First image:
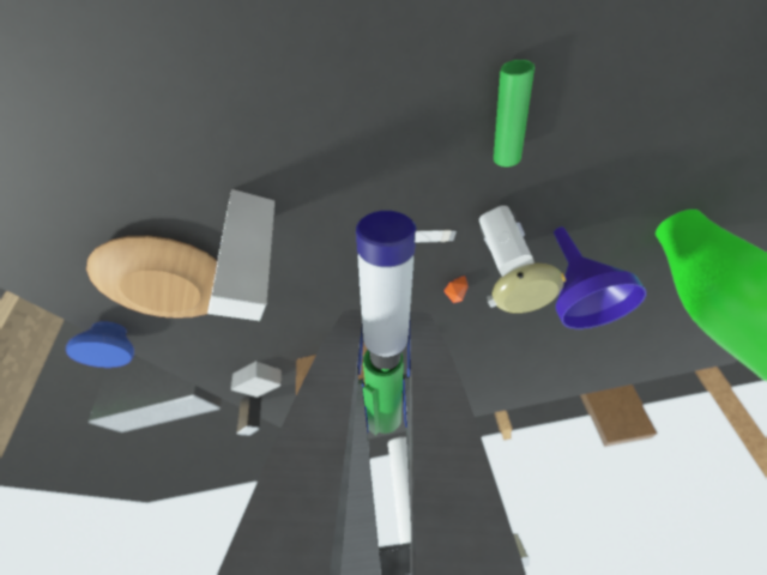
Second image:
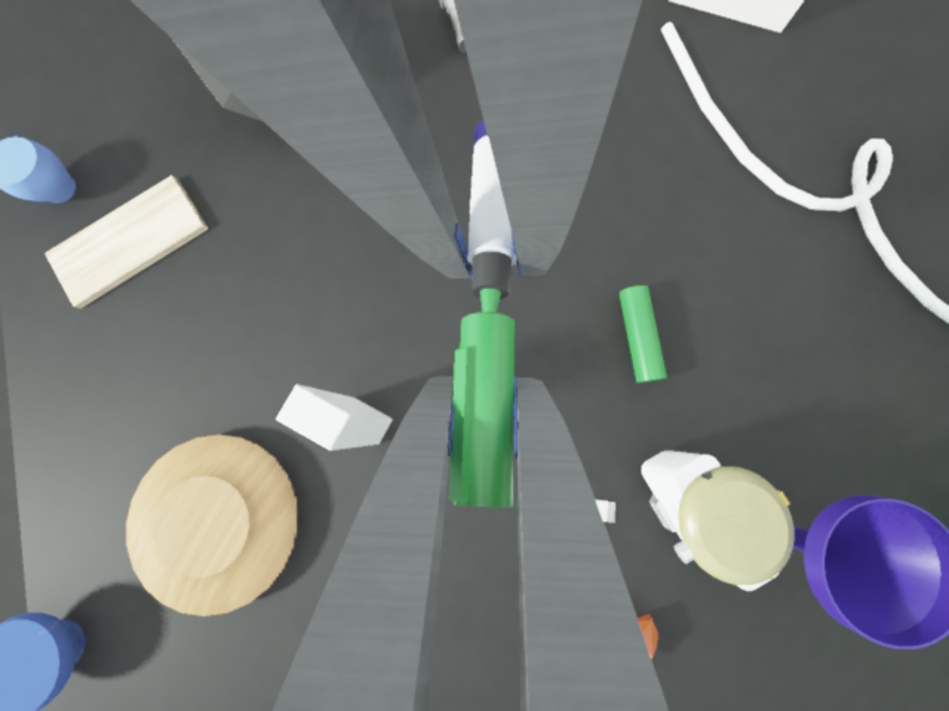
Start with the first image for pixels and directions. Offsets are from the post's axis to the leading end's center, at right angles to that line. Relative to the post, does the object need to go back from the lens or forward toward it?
Forward toward the lens, 4.0 mm.

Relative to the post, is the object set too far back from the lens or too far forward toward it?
Too far back from the lens, 4.0 mm.

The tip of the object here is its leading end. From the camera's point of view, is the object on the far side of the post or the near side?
The far side

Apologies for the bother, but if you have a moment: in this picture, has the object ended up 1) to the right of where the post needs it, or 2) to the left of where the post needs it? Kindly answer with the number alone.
2

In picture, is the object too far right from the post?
No

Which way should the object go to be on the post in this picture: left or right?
right
